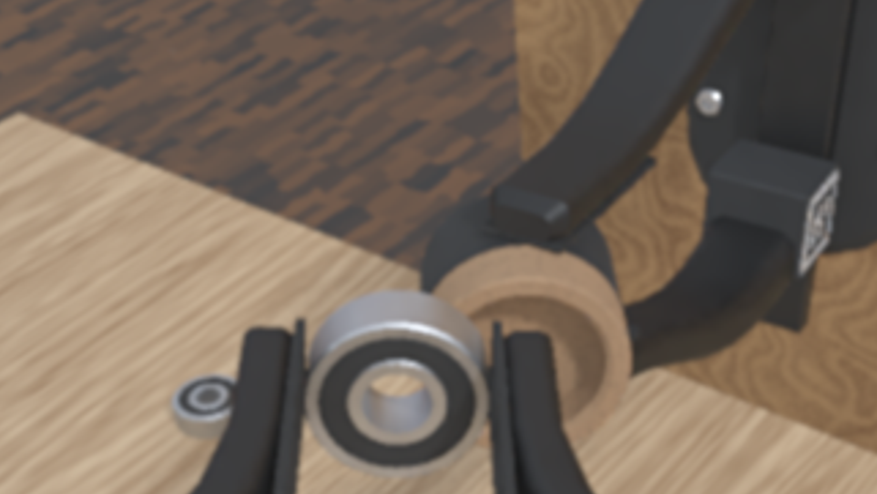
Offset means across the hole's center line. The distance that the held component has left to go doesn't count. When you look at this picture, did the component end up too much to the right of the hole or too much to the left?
left
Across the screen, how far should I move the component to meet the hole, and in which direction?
15.1 mm to the right
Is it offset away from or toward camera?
Toward
